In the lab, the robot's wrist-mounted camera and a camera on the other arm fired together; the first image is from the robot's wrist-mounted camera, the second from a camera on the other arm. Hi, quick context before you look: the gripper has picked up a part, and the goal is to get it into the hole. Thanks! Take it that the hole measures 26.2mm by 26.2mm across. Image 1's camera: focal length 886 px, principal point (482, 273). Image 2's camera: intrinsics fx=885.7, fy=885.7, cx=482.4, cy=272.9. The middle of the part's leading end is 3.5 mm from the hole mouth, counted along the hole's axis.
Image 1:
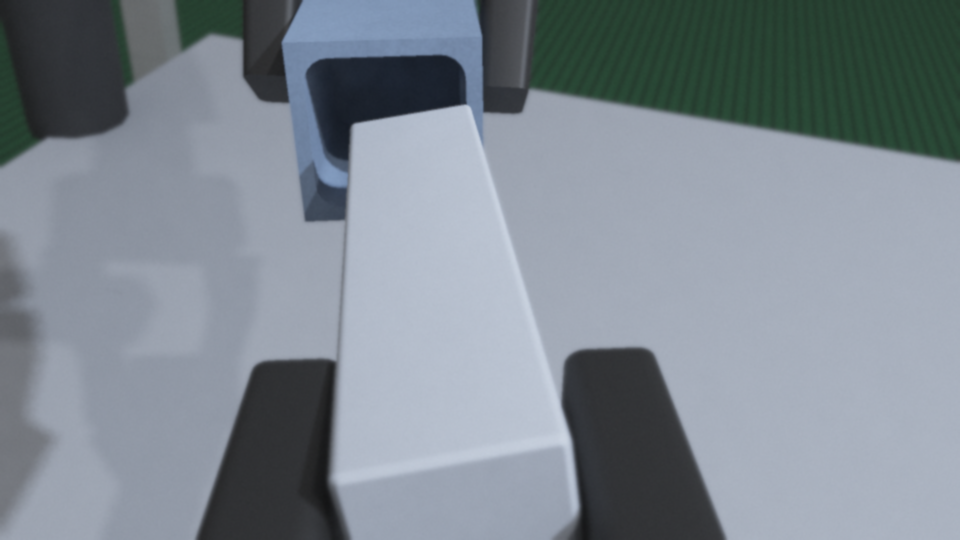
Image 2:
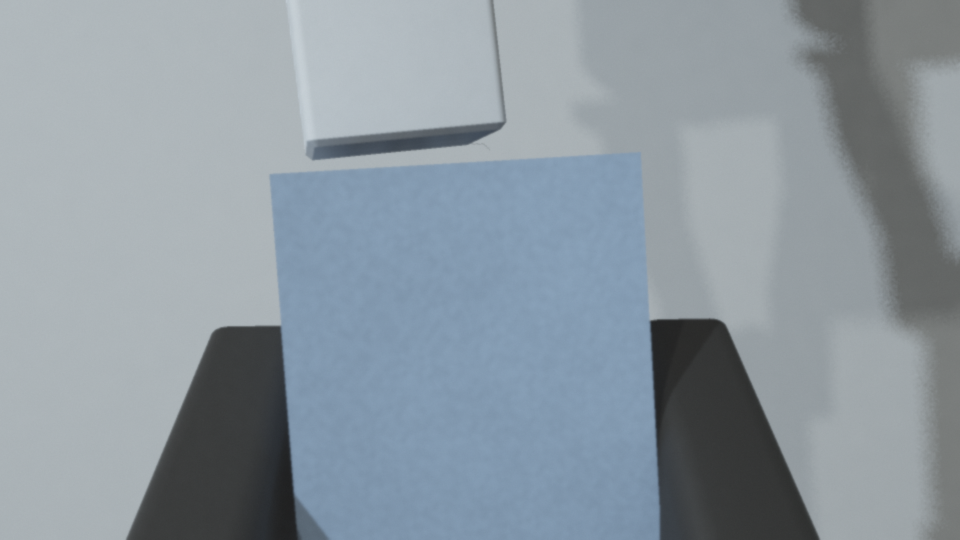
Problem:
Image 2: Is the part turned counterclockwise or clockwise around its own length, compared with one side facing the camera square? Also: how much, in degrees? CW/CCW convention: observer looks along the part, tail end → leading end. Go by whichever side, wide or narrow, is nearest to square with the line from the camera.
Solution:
6.8° counterclockwise
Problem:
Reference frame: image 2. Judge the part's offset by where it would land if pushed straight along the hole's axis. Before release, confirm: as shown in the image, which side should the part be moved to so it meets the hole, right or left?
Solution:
Right
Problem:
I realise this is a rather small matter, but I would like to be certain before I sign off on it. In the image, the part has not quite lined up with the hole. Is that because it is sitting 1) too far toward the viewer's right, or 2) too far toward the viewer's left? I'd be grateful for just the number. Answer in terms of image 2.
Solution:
2
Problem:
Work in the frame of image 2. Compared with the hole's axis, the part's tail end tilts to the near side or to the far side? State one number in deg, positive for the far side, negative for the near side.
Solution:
-0.8
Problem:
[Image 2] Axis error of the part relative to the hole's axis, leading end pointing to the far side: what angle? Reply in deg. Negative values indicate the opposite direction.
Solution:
0.8
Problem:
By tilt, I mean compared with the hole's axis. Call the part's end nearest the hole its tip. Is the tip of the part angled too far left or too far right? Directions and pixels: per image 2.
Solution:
Too far right
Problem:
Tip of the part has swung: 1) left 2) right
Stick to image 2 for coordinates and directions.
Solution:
2
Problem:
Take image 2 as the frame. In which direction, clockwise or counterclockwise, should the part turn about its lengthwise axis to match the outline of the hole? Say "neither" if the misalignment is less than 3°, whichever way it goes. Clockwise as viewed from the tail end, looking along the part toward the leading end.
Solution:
clockwise
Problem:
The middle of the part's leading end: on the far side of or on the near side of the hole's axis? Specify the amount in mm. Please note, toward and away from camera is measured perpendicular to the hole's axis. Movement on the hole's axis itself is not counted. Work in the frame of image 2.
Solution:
5.0 mm to the far side
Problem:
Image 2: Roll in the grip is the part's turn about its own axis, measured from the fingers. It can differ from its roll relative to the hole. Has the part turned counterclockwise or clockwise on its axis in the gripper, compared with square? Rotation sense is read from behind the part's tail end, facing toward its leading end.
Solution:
counterclockwise
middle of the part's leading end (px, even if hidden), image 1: (420, 169)
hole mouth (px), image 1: (389, 133)
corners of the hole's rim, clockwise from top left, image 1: (300, 58), (465, 53), (469, 202), (318, 207)
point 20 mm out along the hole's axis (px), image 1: (384, 182)
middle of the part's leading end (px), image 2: (399, 146)
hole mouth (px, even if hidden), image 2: (450, 173)
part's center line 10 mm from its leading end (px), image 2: (388, 51)
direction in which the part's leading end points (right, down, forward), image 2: [0.11, 0.99, 0.08]
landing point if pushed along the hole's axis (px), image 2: (401, 178)
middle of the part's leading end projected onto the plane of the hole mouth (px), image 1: (420, 160)
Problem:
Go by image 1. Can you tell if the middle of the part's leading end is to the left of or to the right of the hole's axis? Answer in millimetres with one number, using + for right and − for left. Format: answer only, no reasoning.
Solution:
5.5
